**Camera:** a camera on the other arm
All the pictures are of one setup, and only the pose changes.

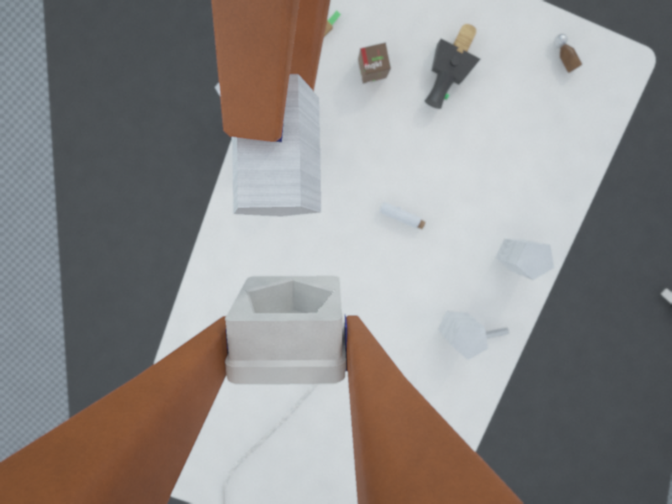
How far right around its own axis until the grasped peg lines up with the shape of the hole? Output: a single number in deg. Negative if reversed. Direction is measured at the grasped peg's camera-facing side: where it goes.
-0.1
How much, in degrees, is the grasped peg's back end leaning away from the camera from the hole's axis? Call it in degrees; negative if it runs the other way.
18.5
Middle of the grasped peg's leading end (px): x=275, y=211
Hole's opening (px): x=289, y=295
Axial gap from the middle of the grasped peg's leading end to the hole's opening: 34.6 mm

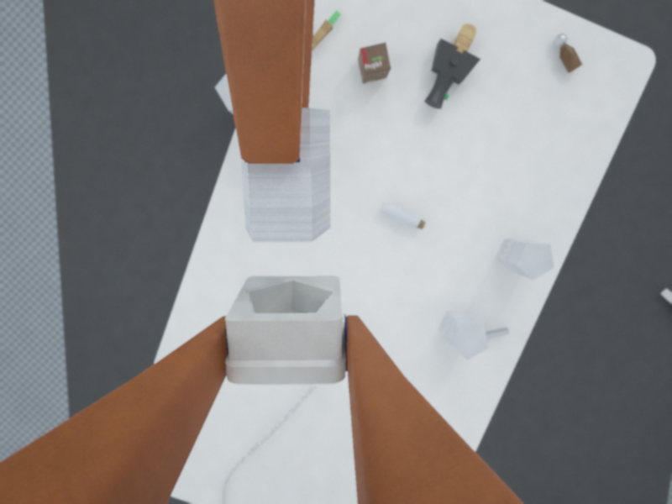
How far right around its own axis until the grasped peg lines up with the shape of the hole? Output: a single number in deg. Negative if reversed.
0.0
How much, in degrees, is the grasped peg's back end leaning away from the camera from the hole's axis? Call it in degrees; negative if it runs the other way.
0.0
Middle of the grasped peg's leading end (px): x=286, y=231
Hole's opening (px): x=289, y=295
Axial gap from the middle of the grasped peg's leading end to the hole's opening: 26.2 mm

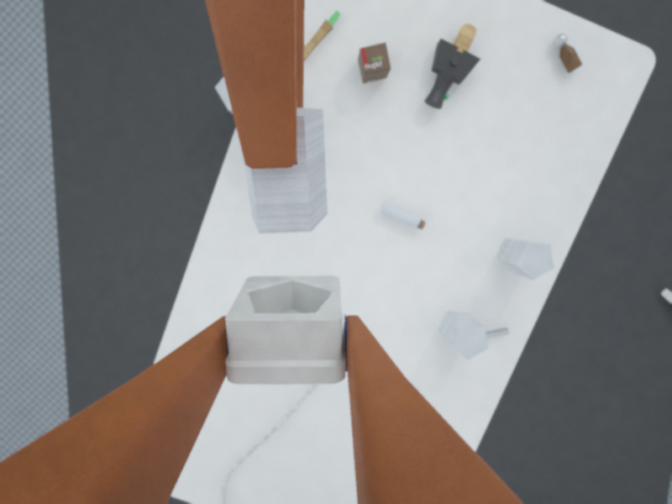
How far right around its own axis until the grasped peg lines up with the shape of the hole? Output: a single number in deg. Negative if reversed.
0.0
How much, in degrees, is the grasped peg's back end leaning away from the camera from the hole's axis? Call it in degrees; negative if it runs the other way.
-7.7
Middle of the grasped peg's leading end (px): x=288, y=219
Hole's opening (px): x=289, y=295
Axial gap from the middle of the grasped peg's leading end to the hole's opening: 26.1 mm

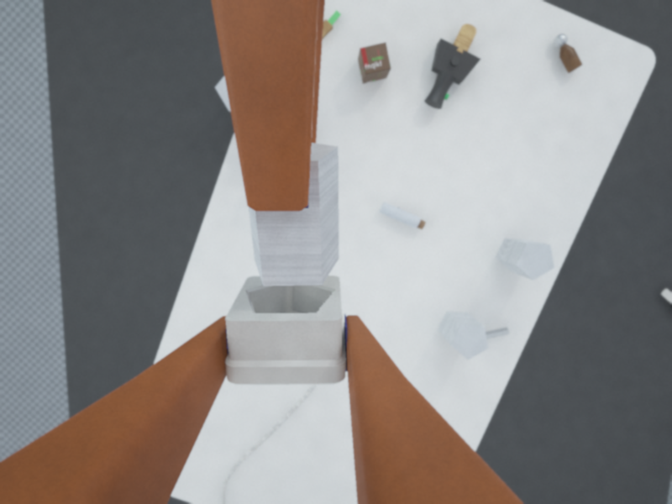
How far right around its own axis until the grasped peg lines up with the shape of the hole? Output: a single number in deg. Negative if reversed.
0.0
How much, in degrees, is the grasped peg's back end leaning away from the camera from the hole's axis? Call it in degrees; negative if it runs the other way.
-8.9
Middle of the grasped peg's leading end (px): x=295, y=265
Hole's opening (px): x=289, y=295
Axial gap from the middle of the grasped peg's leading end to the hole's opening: 13.5 mm

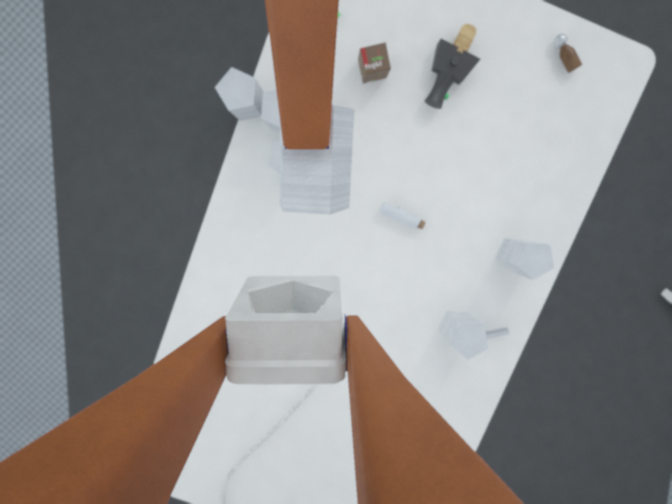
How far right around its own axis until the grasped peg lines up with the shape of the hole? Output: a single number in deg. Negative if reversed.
8.3
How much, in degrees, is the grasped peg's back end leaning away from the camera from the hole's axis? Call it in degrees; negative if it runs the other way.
1.4
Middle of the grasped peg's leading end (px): x=312, y=207
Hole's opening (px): x=289, y=295
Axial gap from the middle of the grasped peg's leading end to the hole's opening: 28.4 mm

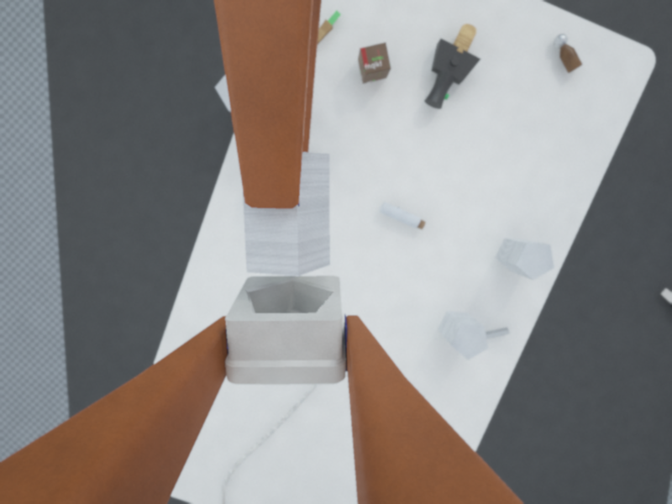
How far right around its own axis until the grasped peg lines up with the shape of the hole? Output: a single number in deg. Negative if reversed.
15.5
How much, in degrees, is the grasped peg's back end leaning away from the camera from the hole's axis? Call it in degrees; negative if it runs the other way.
6.1
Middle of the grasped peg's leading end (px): x=286, y=265
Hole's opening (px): x=289, y=295
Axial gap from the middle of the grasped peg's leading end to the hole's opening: 11.0 mm

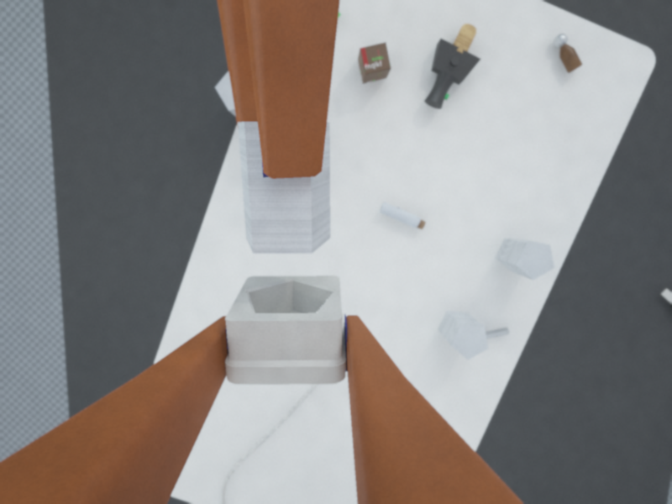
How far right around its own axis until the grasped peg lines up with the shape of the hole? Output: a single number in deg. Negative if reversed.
0.0
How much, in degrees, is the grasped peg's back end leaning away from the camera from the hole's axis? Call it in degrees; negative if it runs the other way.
0.0
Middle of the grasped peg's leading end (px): x=286, y=242
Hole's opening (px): x=289, y=295
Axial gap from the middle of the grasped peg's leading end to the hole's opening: 22.0 mm

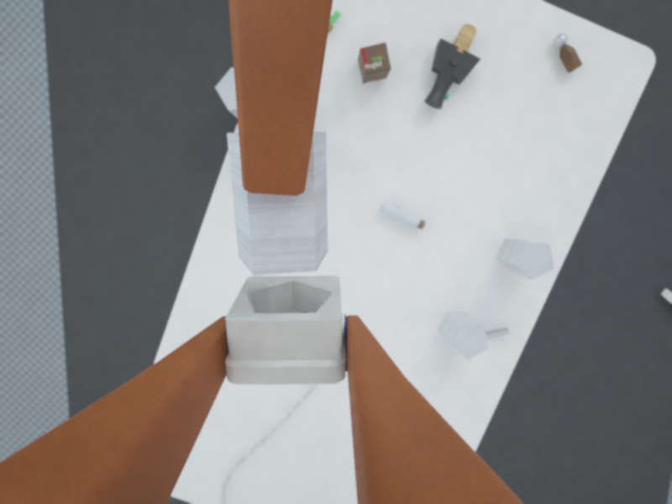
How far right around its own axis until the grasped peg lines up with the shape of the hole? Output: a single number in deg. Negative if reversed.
-7.6
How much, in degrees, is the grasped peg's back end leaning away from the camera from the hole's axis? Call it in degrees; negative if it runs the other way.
-1.0
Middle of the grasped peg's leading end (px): x=284, y=259
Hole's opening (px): x=289, y=295
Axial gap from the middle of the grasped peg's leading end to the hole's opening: 18.5 mm
